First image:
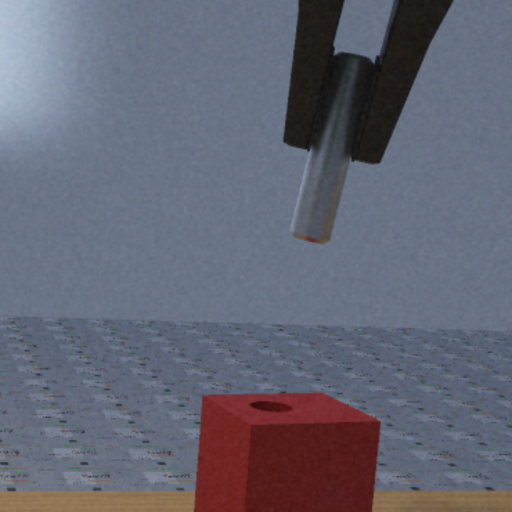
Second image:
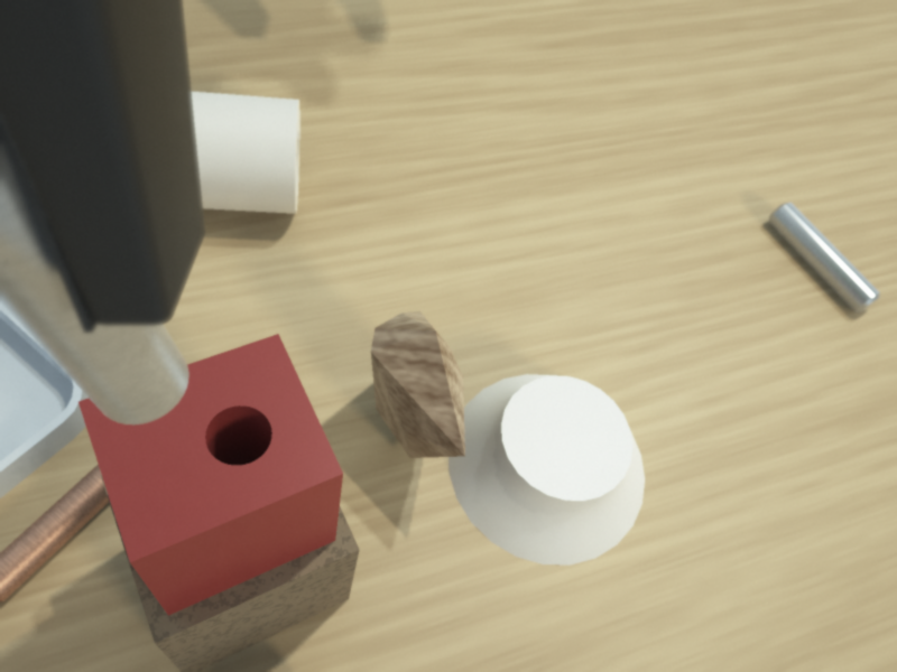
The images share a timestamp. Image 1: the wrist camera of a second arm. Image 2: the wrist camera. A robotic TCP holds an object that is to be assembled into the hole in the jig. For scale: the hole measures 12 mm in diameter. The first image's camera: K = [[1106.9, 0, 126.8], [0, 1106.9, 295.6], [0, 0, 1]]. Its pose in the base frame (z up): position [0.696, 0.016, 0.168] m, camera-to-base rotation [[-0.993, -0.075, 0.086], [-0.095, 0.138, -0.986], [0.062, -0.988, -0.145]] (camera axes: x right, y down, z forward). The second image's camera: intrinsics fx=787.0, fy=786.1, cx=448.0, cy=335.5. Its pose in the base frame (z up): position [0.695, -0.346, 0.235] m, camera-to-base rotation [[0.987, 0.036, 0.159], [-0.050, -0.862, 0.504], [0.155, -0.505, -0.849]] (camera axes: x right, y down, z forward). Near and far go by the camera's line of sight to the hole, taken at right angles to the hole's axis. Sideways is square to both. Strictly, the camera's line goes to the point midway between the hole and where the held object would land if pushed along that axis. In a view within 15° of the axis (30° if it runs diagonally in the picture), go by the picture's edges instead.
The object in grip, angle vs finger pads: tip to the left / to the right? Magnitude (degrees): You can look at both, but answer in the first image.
0 deg
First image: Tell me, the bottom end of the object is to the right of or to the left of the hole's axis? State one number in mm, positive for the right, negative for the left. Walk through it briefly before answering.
Tip at (308,240), hole at (271,406)
Gap along the axis ≈ 45.6 mm
Pushed straight in, it lands at (295,397)
Its miss has a component of 22.9 px to the right
Scale that way ≈ 3.58 px/mm
Offset = 22.9 / 3.58 = 6.4 mm
=> +6.4
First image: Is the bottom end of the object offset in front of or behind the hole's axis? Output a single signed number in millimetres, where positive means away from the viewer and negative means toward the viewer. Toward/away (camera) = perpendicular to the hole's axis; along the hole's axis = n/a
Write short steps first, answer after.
The first image: tip at (308,240), hole at (271,406)
The second image: tip at (145,386), hole at (239,435)
Let g be the gap along the axis, d the offset away from the first image's camera, and s the offset to the right in the first image
s ≈ 6.4 mm
In the first image it looks 47.5 mm out along the axis: 0.97 g + 0.23 d = 47.5
In the second image it looks 8.2 mm out along the axis: 0.4 g - 0.87 d + 0.27 s = 8.2
Solving: g = 45.7 mm, d = 13.6 mm
=> +13.6
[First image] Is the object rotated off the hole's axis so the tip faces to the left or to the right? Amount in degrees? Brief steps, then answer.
Tip at (308,240)
50 mm back along its center line: (352,63)
If it were straight, that would be at (324,60)
The difference has a component of 28.6 px to the right
At about 3.68 px/mm, that's 28.6 / 3.68 = 7.8 mm
Its tail end leans asin(7.8 / 50) = 9° that way, so its tip points to the left
=> 9 deg left
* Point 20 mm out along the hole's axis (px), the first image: (277,335)
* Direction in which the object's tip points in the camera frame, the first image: [-0.22, 0.96, 0.15]
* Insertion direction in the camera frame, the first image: [-0.06, 0.99, 0.14]
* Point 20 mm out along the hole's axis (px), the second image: (230,386)
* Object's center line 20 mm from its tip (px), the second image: (81,301)
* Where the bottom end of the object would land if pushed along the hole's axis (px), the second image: (190,503)
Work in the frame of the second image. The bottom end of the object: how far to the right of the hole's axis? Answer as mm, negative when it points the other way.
-11.1
